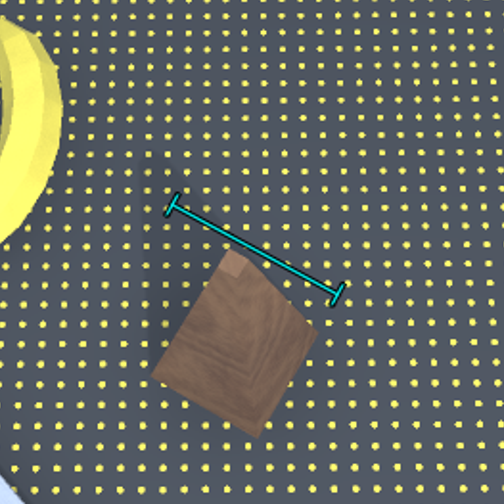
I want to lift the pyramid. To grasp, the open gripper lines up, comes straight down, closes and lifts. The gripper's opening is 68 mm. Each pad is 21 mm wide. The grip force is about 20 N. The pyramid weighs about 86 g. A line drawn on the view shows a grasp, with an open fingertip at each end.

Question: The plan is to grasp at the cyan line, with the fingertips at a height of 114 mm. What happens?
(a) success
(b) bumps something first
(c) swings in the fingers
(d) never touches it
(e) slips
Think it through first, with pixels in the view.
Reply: Open fingertips: (172, 204) and (337, 294)
Way in: clear.
The fingers overlap it by 14 mm from their tips.
Width at the pads: 12 mm
Once gripped, the pads press on it about 10° from head-on.
Weight: about 86 g
Center of mass: (234, 332), 5 mm horizontally from the middle of where it's gripped
The pads can hold that.
Answer: a
